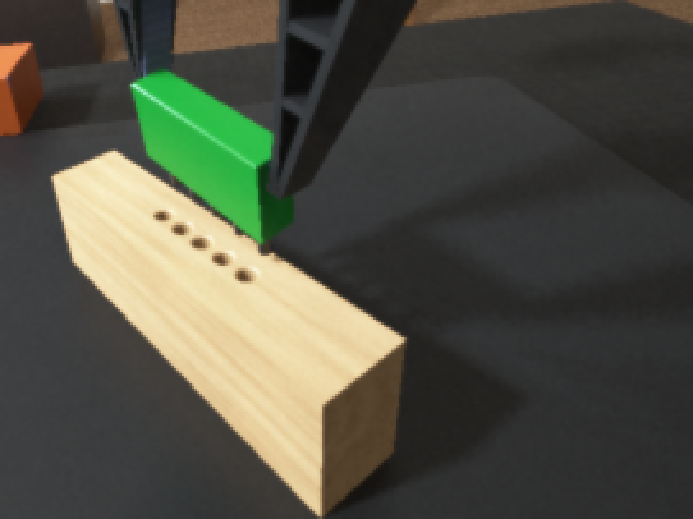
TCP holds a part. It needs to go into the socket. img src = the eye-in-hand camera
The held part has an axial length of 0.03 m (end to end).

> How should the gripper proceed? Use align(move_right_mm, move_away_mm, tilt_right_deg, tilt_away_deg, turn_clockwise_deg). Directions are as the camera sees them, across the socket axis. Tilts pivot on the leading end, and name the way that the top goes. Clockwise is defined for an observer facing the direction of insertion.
align(-4.4, -3.3, 2, 12, 0)

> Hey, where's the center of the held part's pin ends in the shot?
[218, 213]

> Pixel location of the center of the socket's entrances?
[202, 242]

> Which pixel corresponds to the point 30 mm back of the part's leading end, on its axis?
[203, 112]

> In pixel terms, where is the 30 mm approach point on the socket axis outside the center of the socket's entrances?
[189, 129]

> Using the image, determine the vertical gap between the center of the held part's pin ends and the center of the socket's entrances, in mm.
5.7 mm

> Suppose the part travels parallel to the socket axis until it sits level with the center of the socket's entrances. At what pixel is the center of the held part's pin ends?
[219, 232]
